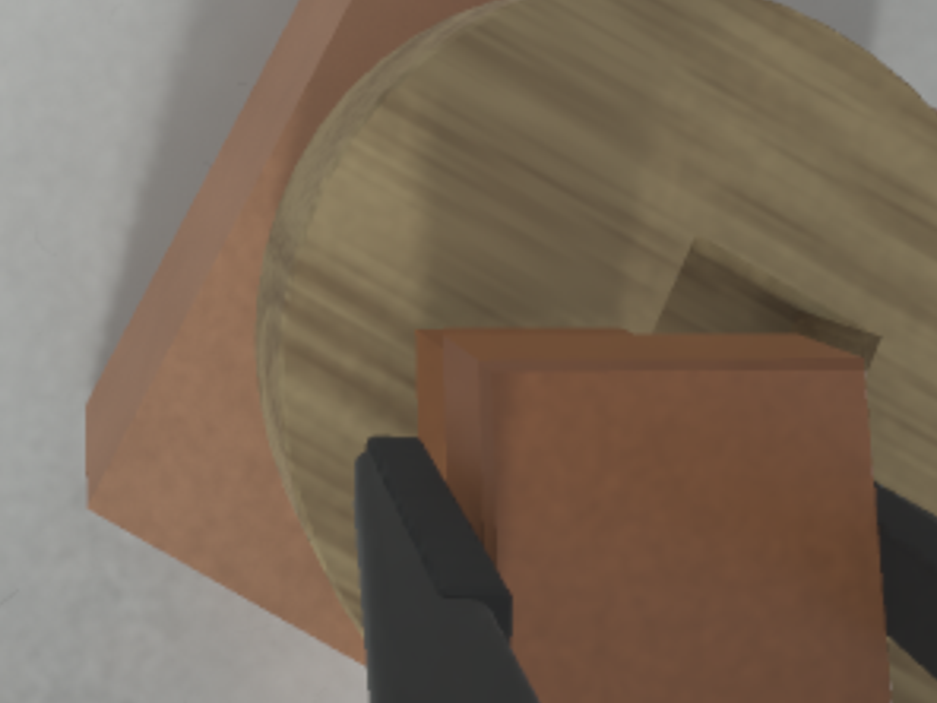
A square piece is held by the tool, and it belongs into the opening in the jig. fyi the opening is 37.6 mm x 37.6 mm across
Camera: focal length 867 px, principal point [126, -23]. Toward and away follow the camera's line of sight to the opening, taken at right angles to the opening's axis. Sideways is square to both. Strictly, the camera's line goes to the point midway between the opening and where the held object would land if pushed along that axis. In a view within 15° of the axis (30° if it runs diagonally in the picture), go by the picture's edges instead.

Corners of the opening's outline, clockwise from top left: [696, 233], [881, 337], [800, 535], [609, 428]
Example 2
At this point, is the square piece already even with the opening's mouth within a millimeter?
No
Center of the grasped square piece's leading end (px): [523, 439]
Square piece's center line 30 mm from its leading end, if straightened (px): [644, 539]
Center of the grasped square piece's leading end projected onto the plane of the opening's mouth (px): [483, 407]
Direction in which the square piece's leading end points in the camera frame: [-0.05, 0.11, 0.99]
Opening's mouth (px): [747, 382]
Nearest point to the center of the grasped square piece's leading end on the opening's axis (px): [811, 411]
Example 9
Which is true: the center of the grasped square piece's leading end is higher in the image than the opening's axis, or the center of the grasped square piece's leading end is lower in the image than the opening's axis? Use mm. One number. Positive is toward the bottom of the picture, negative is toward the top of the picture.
27
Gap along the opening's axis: 14 mm
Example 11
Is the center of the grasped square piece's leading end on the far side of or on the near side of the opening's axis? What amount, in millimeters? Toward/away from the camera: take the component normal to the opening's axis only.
Near side, 39 mm
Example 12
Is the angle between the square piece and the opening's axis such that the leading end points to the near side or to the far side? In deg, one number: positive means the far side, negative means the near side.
-0.3
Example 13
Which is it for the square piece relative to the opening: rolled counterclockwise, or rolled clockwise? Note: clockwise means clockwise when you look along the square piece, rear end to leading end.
Counterclockwise
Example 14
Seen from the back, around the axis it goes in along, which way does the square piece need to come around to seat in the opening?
Clockwise
